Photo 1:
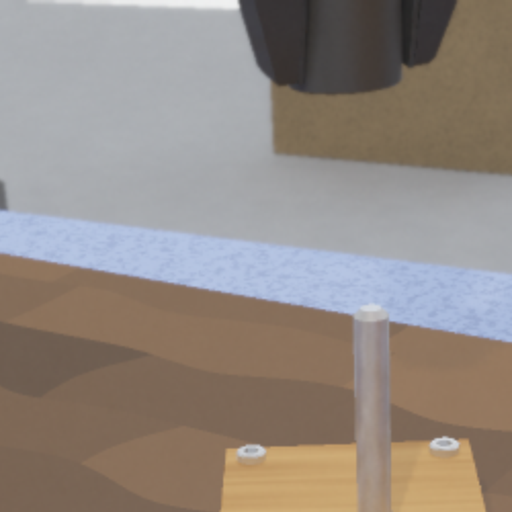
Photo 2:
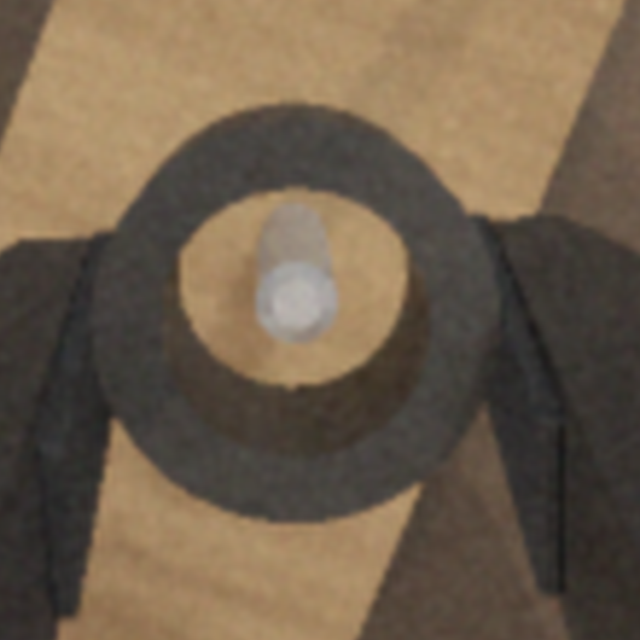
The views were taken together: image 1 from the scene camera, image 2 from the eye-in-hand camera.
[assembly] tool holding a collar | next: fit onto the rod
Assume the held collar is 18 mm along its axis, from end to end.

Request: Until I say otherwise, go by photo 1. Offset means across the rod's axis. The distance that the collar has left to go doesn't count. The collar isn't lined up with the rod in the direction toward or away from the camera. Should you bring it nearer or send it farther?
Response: Nearer

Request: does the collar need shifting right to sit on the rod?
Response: yes
